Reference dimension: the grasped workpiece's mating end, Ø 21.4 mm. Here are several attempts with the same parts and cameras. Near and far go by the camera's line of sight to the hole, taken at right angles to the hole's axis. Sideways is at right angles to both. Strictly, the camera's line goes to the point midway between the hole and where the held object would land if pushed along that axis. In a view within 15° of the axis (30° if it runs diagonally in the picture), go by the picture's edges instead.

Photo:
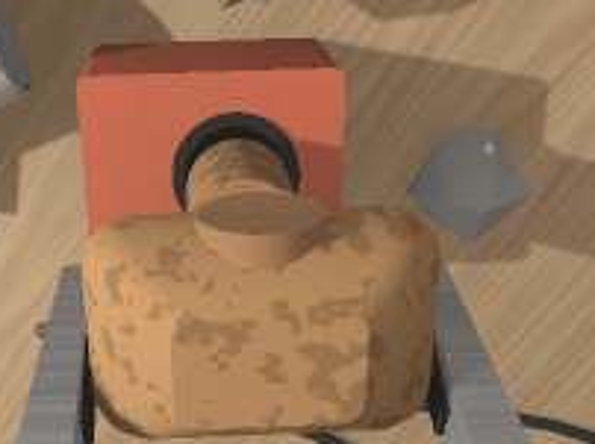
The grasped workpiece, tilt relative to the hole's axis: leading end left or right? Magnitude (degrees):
0 deg

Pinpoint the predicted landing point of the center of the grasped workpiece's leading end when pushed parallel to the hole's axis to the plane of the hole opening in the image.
(236, 177)

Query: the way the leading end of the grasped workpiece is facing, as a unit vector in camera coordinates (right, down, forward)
[-0.03, -0.42, 0.91]

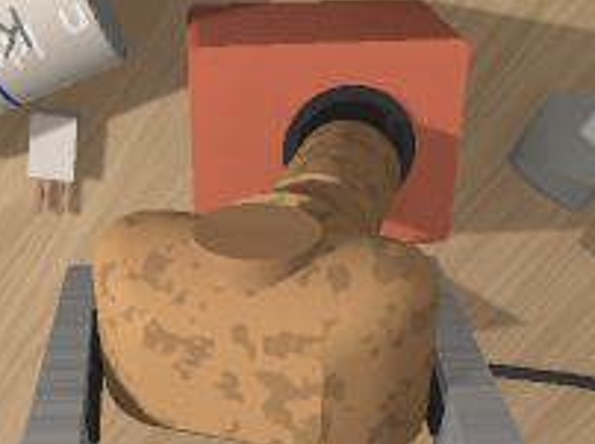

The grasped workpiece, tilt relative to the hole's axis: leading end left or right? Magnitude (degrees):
Right, 19 deg

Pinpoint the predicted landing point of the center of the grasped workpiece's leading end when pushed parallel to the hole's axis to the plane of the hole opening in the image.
(345, 160)

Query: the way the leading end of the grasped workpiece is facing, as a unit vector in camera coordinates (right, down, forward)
[0.32, -0.49, 0.81]

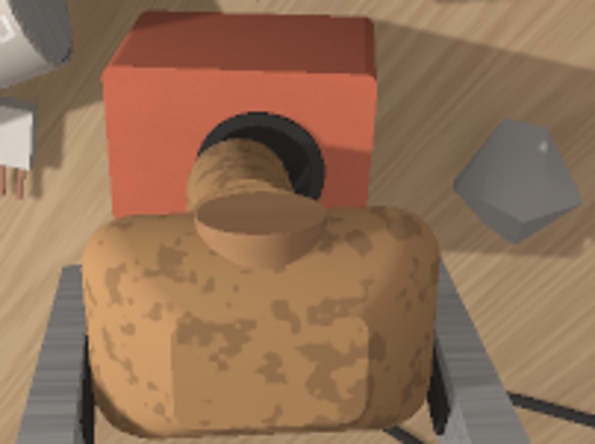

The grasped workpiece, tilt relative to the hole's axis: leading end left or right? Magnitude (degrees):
Left, 7 deg

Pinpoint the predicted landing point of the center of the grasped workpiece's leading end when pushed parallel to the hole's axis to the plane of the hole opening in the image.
(240, 177)

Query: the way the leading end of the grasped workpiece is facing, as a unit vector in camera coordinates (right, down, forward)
[-0.03, -0.42, 0.91]

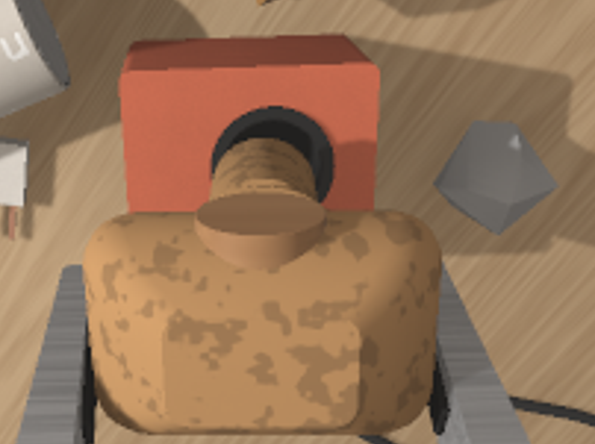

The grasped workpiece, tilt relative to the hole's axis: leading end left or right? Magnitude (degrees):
Right, 5 deg

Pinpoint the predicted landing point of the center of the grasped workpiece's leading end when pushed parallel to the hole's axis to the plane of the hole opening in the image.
(258, 167)

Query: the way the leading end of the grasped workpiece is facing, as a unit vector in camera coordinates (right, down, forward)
[0.05, -0.42, 0.91]

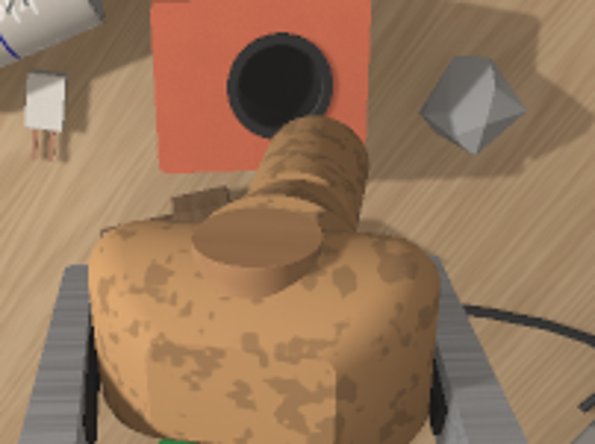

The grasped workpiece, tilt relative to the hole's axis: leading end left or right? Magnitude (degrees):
Right, 14 deg

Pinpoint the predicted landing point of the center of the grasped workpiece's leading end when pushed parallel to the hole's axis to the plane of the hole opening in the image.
(288, 99)

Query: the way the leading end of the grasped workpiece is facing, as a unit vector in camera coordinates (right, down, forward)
[0.22, -0.52, 0.83]

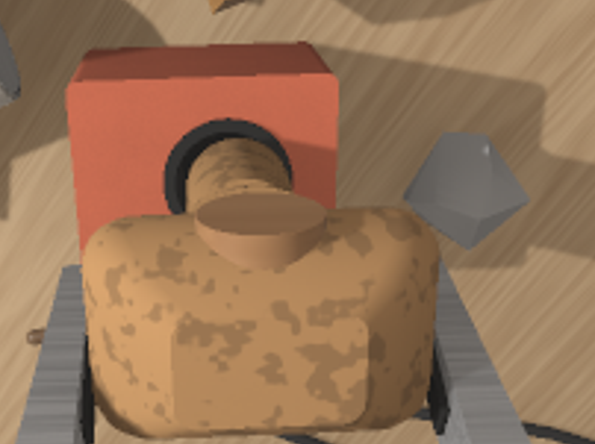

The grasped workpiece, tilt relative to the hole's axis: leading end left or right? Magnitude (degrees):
0 deg

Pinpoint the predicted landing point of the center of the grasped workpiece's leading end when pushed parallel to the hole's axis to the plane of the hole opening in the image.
(236, 181)

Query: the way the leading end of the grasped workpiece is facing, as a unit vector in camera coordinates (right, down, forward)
[-0.03, -0.42, 0.91]

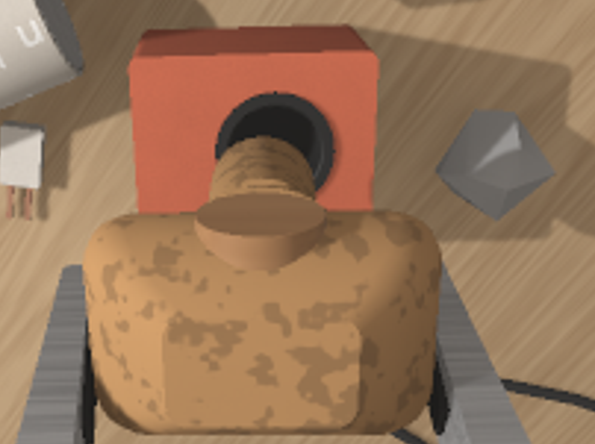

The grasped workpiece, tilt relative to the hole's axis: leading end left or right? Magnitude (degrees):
Right, 3 deg

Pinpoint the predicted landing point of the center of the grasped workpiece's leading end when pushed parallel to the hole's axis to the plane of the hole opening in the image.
(257, 153)

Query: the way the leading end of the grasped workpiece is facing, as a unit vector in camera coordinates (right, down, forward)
[0.05, -0.43, 0.90]
